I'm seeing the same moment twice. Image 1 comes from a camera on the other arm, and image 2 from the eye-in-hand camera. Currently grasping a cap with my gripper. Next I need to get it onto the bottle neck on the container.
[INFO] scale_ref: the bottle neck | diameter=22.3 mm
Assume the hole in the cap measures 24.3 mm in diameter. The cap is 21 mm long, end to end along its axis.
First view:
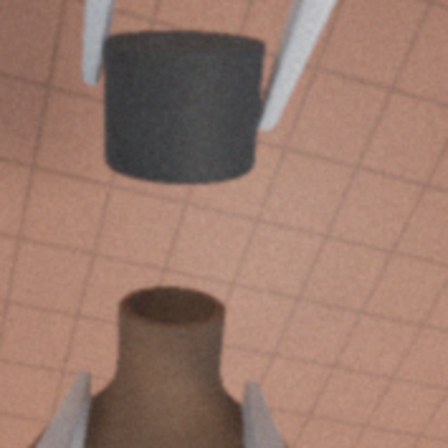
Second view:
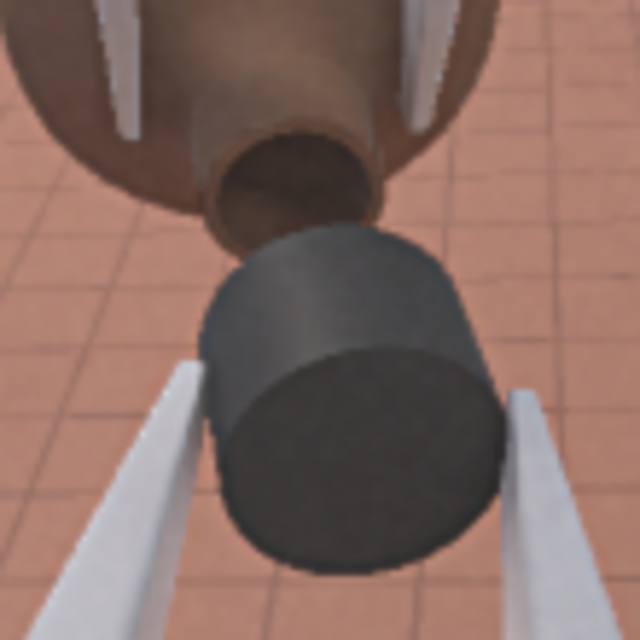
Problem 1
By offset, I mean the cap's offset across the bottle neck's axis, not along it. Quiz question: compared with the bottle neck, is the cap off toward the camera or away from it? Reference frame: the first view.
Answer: Toward it
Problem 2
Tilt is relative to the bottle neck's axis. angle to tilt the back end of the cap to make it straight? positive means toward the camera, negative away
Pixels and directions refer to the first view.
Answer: -4°
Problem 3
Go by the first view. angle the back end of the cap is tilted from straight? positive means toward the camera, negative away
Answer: +4°
